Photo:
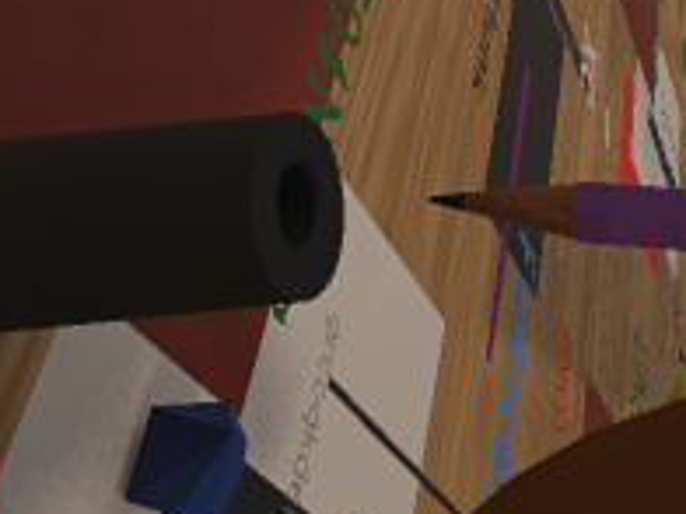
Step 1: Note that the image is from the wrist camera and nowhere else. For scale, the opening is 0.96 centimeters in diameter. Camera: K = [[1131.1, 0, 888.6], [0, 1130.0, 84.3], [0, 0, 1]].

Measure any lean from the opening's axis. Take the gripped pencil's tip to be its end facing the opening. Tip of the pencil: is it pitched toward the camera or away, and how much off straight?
Away, 7.0°
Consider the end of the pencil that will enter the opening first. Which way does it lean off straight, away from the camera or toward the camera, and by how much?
Away from the camera, 7.0°
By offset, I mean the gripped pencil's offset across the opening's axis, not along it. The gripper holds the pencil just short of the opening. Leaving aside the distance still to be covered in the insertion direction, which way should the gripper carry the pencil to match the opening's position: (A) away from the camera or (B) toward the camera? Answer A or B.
B
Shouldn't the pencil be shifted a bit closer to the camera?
Yes
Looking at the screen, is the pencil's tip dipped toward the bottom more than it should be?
No
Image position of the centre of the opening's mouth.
(301, 206)
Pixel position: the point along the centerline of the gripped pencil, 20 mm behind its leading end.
(589, 211)
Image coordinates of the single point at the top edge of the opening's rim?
(298, 164)
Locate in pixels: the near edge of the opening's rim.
(280, 208)
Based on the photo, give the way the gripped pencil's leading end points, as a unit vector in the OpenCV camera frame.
[-0.99, -0.07, 0.09]
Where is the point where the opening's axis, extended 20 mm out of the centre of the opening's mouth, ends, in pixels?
(479, 188)
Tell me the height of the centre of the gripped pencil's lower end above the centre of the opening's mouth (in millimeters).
10.9 mm
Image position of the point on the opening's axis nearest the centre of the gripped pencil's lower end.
(398, 196)
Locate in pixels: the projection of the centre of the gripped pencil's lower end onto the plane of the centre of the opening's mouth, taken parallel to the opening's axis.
(340, 208)
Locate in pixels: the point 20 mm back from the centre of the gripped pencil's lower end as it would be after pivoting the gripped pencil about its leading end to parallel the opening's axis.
(595, 183)
